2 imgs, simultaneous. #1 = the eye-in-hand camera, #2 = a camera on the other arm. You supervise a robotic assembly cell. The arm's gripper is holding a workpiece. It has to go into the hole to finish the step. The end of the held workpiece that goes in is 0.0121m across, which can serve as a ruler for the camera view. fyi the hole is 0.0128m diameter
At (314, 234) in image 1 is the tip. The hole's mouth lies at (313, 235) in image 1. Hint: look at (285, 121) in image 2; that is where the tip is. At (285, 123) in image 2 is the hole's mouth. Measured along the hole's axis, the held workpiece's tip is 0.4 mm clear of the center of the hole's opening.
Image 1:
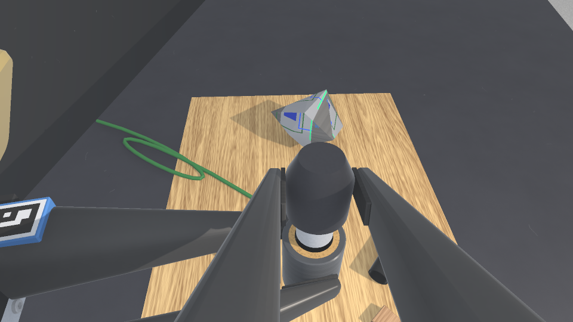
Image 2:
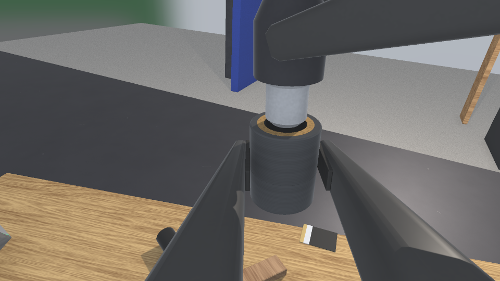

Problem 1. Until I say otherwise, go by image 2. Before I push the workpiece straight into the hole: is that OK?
Yes. It's lined up and straight, so guide it straight in.
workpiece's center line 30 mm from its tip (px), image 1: (320, 171)
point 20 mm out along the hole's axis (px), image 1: (317, 196)
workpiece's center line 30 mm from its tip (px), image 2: (291, 12)
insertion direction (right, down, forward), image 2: [0.01, 0.88, 0.48]
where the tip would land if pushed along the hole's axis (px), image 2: (285, 123)
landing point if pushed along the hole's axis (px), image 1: (313, 235)

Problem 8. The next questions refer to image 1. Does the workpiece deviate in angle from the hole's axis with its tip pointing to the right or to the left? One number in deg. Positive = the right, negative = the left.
0

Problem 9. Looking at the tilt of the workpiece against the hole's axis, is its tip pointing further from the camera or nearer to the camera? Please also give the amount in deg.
0°
